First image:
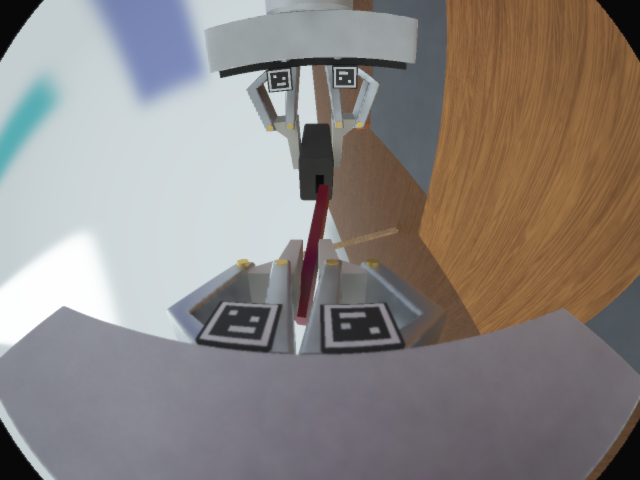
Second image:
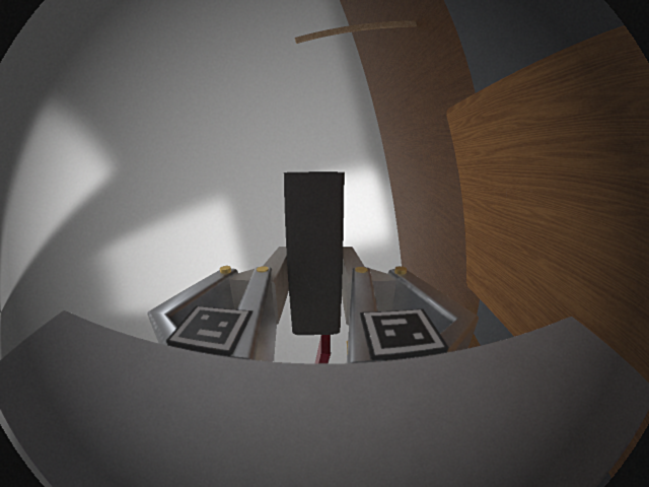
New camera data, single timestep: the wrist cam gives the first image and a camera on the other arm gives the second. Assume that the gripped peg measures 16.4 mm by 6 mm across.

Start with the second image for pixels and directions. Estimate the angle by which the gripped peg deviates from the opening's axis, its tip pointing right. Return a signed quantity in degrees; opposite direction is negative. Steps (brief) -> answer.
Tip at (325, 343)
20 mm back along its center line: (321, 361)
If it were straight, that would be at (325, 365)
The difference has a component of 4.4 px left
At about 1.49 px/mm, that's 4.4 / 1.49 = 3.0 mm
Its rear end leans asin(3.0 / 20) = 9° that way, so its tip points right
=> 9
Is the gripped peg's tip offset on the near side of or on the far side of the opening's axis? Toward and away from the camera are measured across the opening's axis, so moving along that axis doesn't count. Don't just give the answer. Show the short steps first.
The second image: tip at (325, 343), opening at (320, 312)
The first image: tip at (324, 193), opening at (319, 184)
Let g be the gap along the axis, d the offset away from the second image's camera, and s the offset to the right in the second image
s ≈ 3.2 mm
In the second image it looks 20.2 mm out along the axis: 0.83 g - 0.56 d + 0.01 s = 20.2
In the first image it looks 6.3 mm out along the axis: 0.55 g + 0.83 d - 0.02 s = 6.3
Solving: g = 20.4 mm, d = -5.8 mm
=> Near side
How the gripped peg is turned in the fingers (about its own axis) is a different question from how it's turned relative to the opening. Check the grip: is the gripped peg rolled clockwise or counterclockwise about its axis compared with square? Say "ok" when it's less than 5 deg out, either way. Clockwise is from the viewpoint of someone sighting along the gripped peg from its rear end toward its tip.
ok
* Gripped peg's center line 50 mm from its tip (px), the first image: (312, 258)
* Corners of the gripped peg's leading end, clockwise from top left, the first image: (319, 184), (328, 185), (328, 202), (320, 202)
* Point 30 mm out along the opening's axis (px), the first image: (319, 209)
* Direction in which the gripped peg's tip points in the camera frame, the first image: [0.14, -0.82, 0.56]
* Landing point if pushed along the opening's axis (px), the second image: (325, 317)
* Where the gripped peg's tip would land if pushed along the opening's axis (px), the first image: (323, 177)
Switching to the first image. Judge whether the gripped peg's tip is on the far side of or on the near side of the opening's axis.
Near side
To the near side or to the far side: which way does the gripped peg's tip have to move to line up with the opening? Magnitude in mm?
Far side, 5.9 mm
